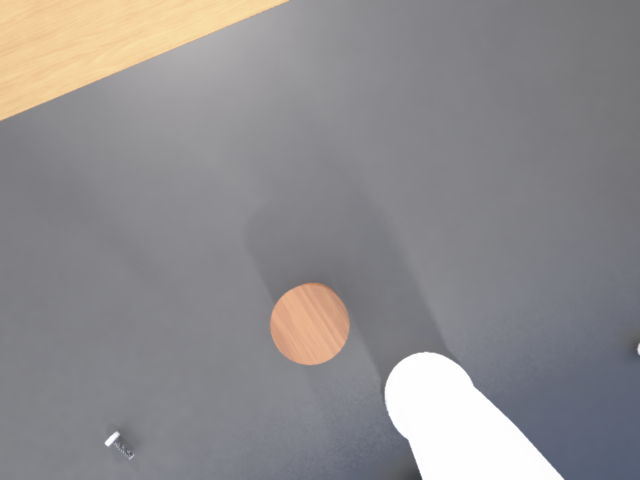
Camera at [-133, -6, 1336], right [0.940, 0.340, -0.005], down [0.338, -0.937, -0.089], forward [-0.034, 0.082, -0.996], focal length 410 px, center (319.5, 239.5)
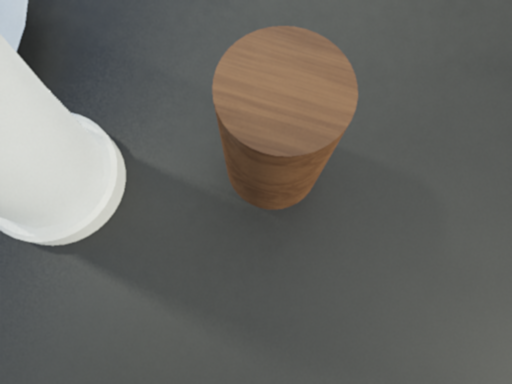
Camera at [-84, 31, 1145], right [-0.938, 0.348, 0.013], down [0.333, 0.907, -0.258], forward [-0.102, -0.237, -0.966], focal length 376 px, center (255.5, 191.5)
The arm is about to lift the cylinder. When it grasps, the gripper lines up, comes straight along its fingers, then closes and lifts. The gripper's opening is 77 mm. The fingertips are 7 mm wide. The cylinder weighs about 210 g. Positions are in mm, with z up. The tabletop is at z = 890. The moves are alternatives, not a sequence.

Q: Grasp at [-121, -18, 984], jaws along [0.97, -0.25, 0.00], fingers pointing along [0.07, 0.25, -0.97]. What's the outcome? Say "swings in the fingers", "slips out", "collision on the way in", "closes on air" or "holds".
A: slips out

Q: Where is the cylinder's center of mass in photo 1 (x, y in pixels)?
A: [311, 317]

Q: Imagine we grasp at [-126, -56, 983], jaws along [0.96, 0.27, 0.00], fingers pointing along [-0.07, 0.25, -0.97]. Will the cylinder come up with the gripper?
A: Yes

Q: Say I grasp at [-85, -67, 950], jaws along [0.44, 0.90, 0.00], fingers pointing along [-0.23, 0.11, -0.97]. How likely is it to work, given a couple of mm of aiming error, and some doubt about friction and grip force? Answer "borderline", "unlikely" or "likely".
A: unlikely

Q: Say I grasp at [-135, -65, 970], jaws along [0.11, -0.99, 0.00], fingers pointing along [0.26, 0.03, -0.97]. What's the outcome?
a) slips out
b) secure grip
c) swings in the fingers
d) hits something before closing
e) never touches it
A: d
